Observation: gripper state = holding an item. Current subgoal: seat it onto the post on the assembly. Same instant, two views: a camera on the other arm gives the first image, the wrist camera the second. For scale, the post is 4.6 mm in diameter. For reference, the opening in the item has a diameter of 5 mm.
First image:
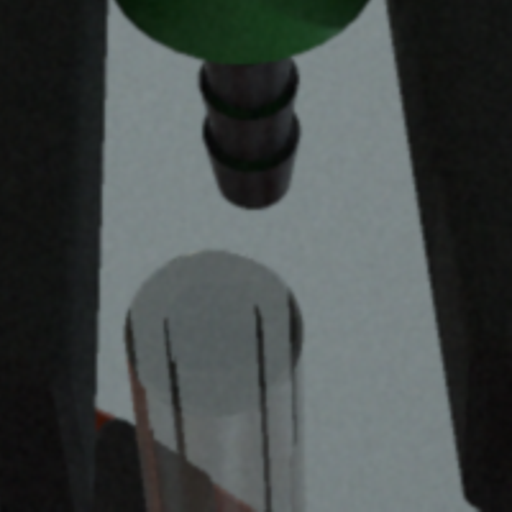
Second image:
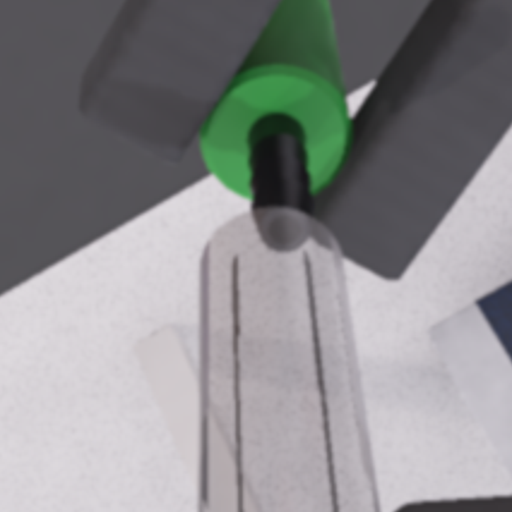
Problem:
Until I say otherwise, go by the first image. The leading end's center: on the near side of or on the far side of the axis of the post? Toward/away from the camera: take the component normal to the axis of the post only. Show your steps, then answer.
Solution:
The first image: leading end at (213, 326), post at (253, 177)
The second image: leading end at (271, 269), post at (284, 230)
Let g be the gap along the axis, d the offset away from the first image's camera, and s the offset to the right in the first image
s ≈ -2.4 mm
In the first image it looks 7.0 mm out along the axis: 0.58 g - 0.81 d - 0.02 s = 7.0
In the second image it looks 2.4 mm out along the axis: 0.47 g + 0.7 d + 0.54 s = 2.4
Solving: g = 10.0 mm, d = -1.4 mm
Answer: near side

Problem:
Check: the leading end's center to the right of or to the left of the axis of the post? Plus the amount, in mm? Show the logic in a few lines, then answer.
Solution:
Leading end at (213, 326), post at (253, 177)
Gap along the axis ≈ 9.9 mm
Pushed straight on, it lands at (203, 206)
Its miss has a component of 51.7 px left
Scale that way ≈ 21.24 px/mm
Offset = 51.7 / 21.24 = 2.4 mm
Answer: 2.4 mm left
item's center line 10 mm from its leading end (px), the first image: (221, 432)
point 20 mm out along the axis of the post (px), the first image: (265, 404)
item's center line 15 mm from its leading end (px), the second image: (280, 404)
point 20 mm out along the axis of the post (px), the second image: (299, 392)
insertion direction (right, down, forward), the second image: [-0.01, -0.54, 0.84]
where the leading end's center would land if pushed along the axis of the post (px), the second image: (266, 197)

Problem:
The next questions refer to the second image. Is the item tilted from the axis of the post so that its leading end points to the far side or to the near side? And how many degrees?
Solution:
0°
